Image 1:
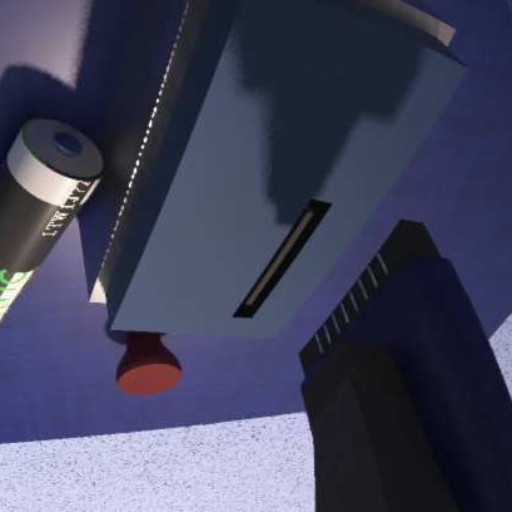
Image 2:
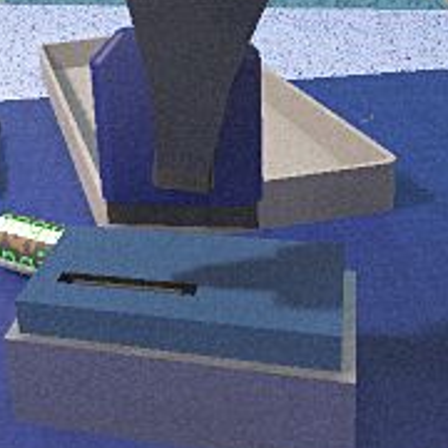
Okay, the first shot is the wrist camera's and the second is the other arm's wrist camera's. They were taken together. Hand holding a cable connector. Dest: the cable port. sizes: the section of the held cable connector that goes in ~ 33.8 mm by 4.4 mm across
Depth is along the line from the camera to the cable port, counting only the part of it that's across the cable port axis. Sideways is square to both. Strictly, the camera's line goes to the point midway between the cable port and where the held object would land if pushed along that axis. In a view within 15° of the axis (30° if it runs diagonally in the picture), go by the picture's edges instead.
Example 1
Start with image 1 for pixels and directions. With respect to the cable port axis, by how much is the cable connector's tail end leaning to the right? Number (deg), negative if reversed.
-0.3
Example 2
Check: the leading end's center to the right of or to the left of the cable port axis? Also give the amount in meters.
0.0107 m right
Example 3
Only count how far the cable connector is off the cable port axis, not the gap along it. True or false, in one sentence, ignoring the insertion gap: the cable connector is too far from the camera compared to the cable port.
False, it is not too far from the camera.
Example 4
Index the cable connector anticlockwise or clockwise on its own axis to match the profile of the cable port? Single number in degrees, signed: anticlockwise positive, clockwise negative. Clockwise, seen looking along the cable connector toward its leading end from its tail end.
-4.3
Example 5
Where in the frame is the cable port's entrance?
[278, 265]
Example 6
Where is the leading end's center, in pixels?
[355, 295]
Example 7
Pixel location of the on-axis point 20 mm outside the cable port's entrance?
[310, 358]
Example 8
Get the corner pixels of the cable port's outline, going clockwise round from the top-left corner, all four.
[310, 198], [333, 203], [251, 318], [231, 317]
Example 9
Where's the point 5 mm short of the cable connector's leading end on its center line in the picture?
[366, 322]
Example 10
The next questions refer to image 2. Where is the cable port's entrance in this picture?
[125, 283]
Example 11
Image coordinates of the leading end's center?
[182, 222]
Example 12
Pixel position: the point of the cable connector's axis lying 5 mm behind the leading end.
[181, 202]
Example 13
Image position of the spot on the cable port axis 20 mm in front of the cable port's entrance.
[119, 208]
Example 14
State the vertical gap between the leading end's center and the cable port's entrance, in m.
0.0177
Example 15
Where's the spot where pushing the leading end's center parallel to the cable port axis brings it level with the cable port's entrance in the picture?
[186, 290]
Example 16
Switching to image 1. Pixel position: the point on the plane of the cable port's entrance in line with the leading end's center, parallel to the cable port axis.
[317, 211]
